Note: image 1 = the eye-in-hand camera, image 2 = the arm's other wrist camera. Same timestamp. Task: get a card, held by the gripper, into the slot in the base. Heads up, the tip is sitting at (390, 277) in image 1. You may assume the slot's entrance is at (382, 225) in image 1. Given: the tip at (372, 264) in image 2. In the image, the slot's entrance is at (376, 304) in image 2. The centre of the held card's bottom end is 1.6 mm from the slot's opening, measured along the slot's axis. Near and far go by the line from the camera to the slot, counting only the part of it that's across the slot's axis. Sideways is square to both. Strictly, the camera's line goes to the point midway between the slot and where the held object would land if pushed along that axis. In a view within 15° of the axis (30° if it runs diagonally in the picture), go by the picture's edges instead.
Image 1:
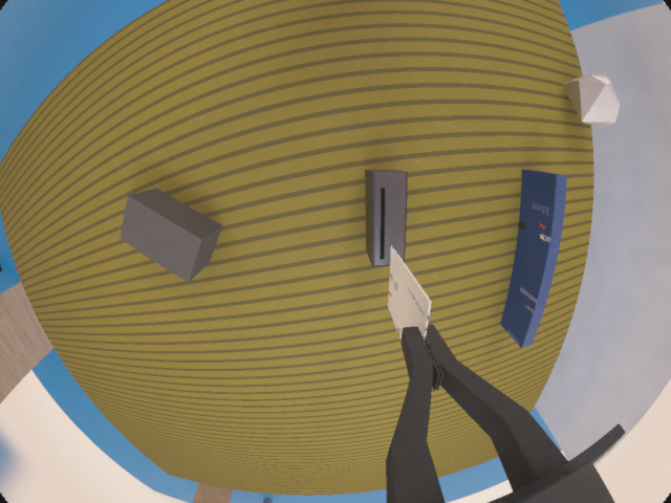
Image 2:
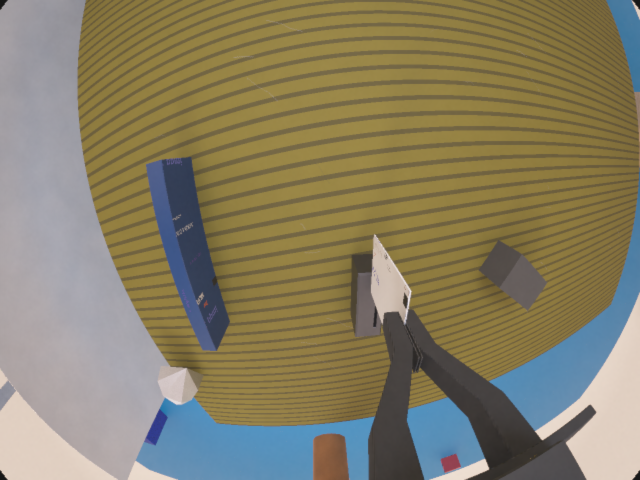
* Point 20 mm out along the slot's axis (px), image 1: (388, 232)
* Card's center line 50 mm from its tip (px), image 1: (406, 310)
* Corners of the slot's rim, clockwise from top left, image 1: (381, 188), (384, 188), (383, 259), (380, 259)
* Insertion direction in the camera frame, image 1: [-0.01, -0.34, 0.94]
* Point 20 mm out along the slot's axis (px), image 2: (381, 317)
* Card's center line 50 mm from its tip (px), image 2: (387, 297)
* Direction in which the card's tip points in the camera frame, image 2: [-0.01, -0.35, 0.94]
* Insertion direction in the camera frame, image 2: [-0.01, -0.34, 0.94]
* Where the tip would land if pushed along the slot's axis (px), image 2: (372, 263)
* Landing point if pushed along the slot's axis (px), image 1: (389, 276)

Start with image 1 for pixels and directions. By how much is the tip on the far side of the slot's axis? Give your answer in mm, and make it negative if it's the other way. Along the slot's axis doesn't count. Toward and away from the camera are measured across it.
40.8

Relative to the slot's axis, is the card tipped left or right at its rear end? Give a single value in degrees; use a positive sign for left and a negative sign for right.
-1
